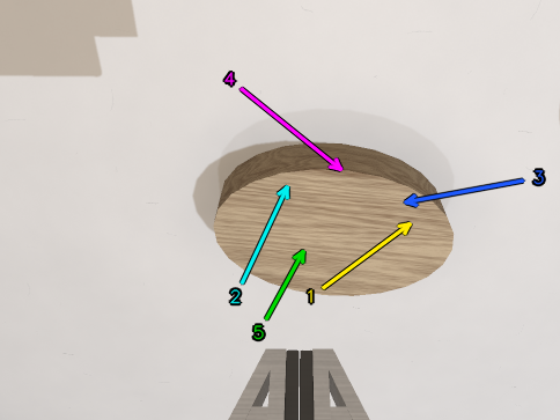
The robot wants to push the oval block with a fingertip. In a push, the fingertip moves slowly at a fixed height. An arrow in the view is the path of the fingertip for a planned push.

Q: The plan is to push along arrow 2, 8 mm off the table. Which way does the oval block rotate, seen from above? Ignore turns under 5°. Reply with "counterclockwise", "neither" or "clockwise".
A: clockwise
